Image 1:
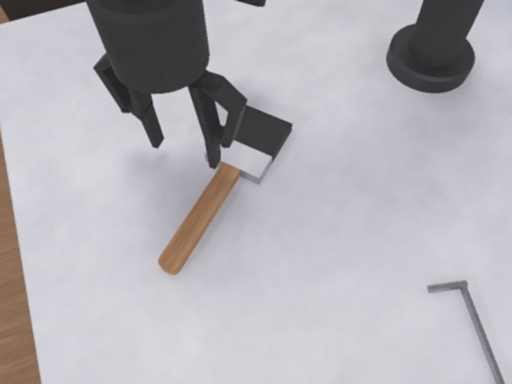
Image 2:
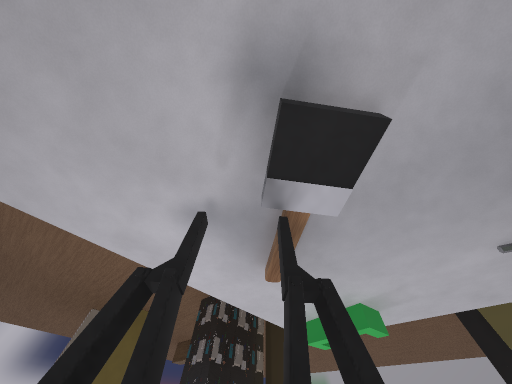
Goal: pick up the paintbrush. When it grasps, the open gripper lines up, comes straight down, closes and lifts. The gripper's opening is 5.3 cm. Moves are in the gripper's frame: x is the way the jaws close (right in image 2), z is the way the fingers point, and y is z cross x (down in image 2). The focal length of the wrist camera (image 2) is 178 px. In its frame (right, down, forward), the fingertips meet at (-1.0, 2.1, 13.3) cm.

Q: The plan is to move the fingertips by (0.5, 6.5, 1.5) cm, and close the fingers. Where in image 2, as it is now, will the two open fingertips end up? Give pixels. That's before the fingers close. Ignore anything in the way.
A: (223, 252) and (274, 255)

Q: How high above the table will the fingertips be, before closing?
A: 0.4 cm

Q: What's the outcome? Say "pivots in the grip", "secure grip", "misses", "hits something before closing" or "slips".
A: hits something before closing
